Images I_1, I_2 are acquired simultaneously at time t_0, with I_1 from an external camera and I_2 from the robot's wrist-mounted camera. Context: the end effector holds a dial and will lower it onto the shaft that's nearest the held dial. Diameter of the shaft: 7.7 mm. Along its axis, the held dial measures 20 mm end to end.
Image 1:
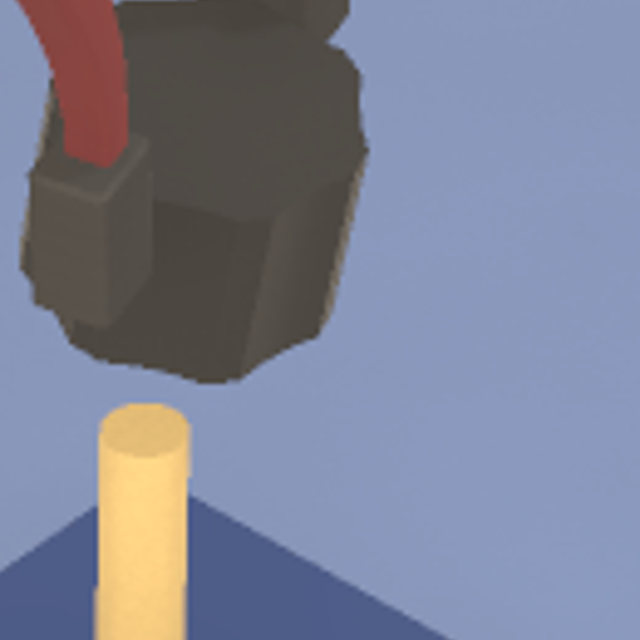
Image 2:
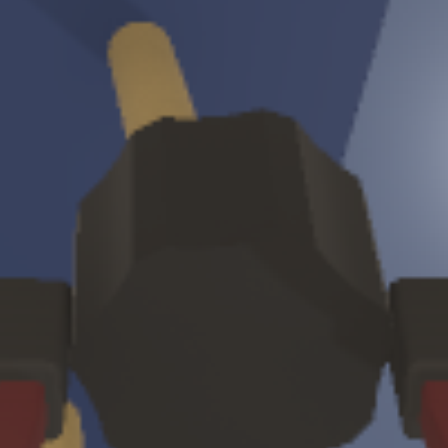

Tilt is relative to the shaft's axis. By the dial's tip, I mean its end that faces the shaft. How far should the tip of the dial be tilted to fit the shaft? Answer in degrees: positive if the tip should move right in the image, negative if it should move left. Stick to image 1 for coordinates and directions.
+7.3°
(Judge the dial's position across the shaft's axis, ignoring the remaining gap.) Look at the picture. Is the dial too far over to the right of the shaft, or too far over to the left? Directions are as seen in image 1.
right
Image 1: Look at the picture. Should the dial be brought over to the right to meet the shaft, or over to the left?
left
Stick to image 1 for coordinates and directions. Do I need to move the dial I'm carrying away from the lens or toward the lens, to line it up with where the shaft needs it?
I need to move it toward the lens.
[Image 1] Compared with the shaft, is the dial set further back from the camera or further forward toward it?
Further back
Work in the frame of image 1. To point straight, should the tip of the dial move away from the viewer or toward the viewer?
toward
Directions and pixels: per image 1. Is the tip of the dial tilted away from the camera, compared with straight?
Yes
